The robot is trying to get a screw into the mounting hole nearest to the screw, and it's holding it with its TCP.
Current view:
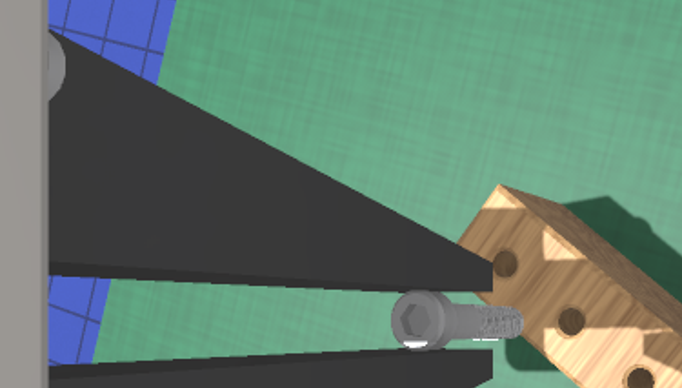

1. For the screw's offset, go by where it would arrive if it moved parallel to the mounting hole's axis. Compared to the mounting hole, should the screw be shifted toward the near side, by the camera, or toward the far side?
Toward the far side, 3.3 mm.
